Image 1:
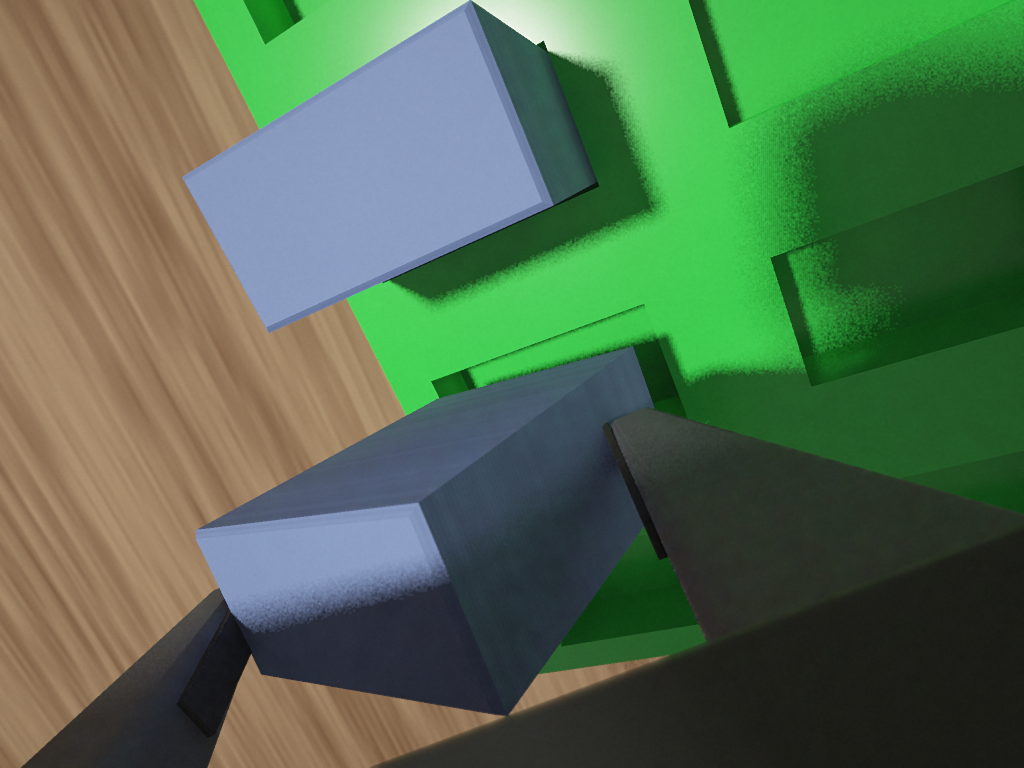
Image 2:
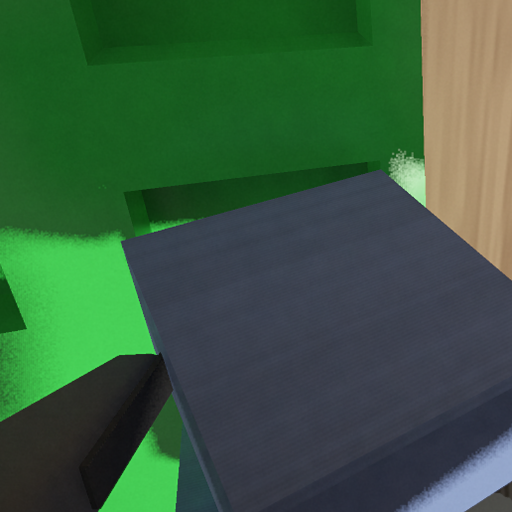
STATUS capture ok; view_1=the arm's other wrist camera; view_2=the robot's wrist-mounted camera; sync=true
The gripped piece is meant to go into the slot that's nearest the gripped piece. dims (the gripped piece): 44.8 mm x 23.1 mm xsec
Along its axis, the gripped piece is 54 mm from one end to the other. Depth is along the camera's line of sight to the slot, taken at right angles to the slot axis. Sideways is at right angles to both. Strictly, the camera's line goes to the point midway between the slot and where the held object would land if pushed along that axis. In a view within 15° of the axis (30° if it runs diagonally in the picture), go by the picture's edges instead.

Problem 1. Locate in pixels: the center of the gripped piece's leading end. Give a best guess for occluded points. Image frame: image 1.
x=547, y=432
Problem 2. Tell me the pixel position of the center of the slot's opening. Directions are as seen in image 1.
x=554, y=400
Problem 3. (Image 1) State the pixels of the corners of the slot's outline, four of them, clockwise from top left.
x=430, y=381, x=644, y=303, x=689, y=421, x=479, y=480
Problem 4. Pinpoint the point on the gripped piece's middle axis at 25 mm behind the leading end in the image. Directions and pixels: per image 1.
x=467, y=495
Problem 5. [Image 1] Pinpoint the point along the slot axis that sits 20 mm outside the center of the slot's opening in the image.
x=533, y=445
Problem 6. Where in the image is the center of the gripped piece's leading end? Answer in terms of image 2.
x=270, y=253
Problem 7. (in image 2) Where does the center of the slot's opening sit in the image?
x=268, y=233
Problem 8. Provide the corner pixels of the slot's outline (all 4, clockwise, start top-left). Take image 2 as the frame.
x=123, y=191, x=380, y=160, x=386, y=267, x=155, y=307
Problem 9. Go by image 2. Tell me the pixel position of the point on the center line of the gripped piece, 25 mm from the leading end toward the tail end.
x=332, y=337
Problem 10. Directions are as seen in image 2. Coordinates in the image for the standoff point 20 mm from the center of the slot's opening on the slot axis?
x=275, y=286
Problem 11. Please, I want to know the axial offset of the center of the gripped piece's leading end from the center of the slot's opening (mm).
11 mm
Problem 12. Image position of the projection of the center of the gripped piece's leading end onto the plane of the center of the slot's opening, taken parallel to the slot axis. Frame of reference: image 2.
x=266, y=225
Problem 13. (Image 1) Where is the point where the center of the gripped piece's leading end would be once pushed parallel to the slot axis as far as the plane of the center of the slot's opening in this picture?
x=557, y=407
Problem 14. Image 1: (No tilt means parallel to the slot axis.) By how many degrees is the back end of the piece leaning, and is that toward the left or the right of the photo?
17°, toward the left.
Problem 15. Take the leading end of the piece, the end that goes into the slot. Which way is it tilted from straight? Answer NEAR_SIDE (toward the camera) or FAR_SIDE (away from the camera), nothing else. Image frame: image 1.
NEAR_SIDE
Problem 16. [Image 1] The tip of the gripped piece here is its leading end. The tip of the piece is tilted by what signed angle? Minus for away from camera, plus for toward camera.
+7°
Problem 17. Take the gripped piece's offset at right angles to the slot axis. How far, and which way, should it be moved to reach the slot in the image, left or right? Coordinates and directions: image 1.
1 mm left
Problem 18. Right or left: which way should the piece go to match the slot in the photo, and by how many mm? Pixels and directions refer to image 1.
Left, 1 mm
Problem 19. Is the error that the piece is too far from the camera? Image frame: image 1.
Yes
